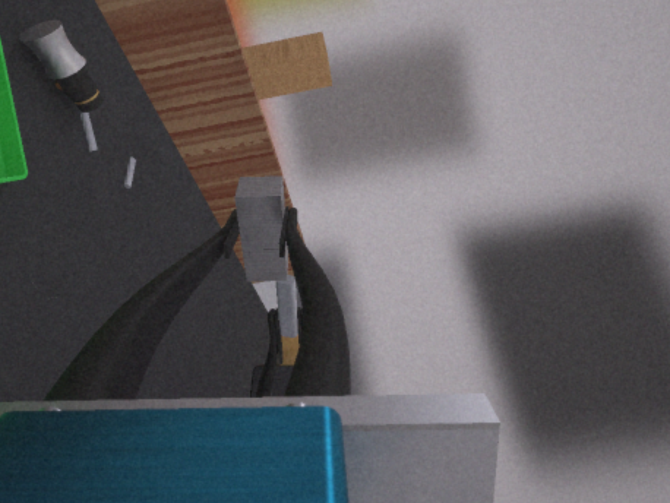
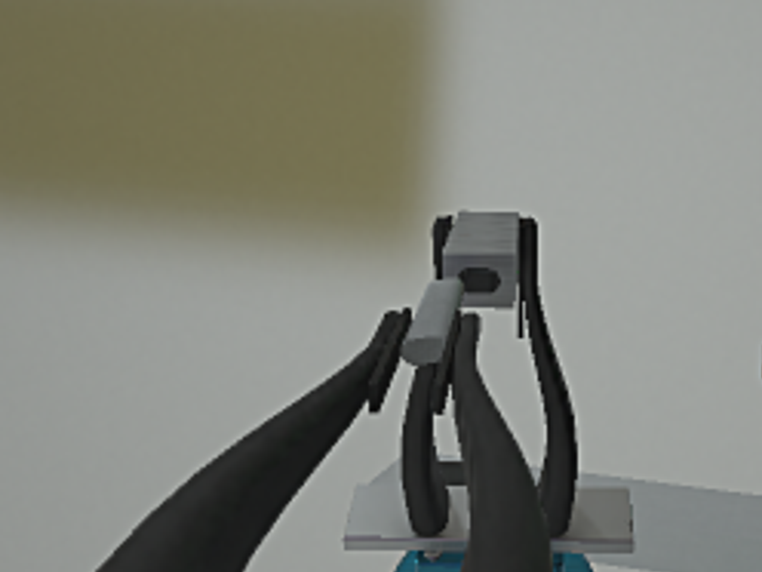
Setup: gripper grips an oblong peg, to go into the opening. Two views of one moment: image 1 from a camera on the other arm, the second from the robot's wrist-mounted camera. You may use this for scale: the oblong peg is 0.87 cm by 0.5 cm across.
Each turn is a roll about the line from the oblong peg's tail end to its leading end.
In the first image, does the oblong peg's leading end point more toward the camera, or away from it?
toward

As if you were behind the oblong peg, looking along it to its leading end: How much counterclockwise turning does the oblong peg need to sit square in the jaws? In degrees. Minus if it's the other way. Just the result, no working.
-10

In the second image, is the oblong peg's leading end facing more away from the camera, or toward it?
away

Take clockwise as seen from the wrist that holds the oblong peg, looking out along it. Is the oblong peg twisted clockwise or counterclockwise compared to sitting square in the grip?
counterclockwise

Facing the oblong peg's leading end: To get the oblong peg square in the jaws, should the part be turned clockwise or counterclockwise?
counterclockwise

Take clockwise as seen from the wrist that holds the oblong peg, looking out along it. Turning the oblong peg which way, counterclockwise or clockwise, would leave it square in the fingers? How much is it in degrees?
clockwise, 10°
